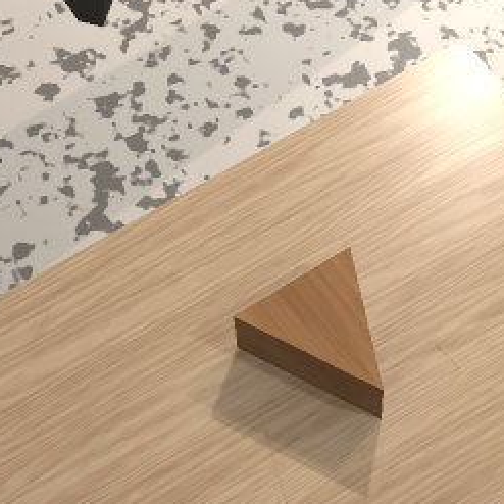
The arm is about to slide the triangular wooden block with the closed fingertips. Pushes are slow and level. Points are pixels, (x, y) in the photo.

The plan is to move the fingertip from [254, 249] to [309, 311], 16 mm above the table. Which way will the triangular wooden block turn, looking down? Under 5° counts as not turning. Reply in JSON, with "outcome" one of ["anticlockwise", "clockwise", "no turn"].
{"outcome": "no turn"}
